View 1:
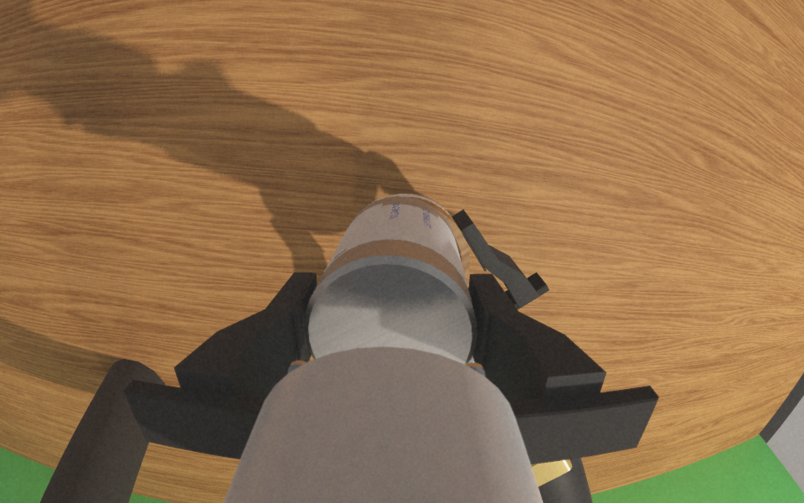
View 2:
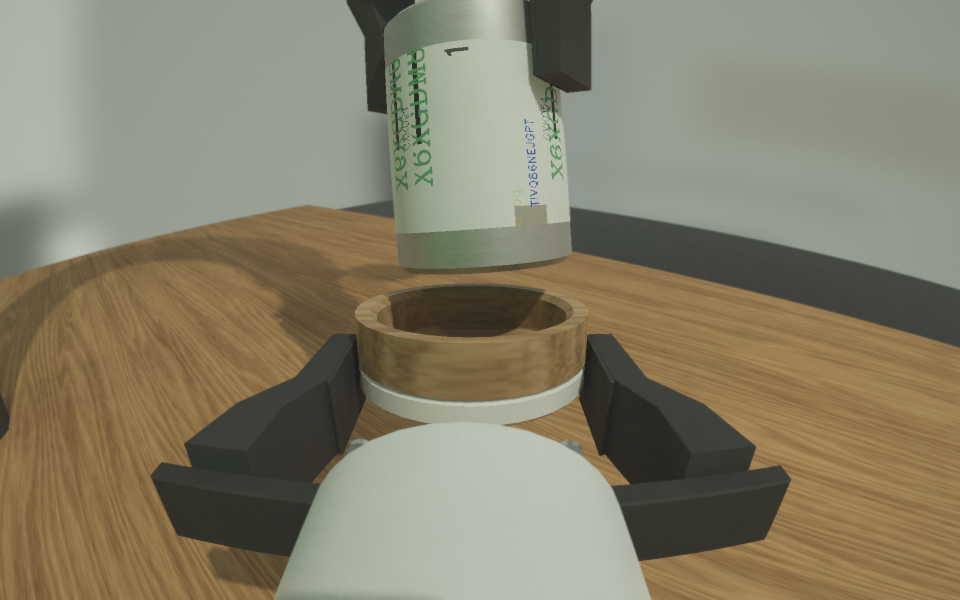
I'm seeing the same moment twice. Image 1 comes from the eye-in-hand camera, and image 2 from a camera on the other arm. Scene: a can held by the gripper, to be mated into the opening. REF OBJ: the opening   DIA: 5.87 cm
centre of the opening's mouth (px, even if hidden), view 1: (405, 266)
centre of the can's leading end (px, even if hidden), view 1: (399, 250)
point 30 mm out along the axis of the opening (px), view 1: (409, 291)
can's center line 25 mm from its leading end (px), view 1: (397, 269)
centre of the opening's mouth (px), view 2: (471, 306)
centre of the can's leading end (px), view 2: (485, 263)
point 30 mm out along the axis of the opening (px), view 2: (471, 208)
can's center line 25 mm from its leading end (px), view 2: (480, 187)
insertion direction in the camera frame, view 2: [0.00, 0.97, 0.23]
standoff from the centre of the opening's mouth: 11 mm
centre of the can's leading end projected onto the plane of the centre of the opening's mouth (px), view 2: (485, 296)
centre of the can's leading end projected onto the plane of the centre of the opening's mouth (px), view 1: (398, 242)
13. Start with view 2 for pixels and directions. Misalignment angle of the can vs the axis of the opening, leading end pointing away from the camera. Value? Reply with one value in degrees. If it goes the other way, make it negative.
-3
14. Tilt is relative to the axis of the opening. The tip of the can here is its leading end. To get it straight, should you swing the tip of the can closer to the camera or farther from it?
farther
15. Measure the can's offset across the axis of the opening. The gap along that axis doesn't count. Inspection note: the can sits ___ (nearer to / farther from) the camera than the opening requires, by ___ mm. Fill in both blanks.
Farther from, 14 mm
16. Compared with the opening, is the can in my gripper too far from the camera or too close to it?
It's too far from the camera.
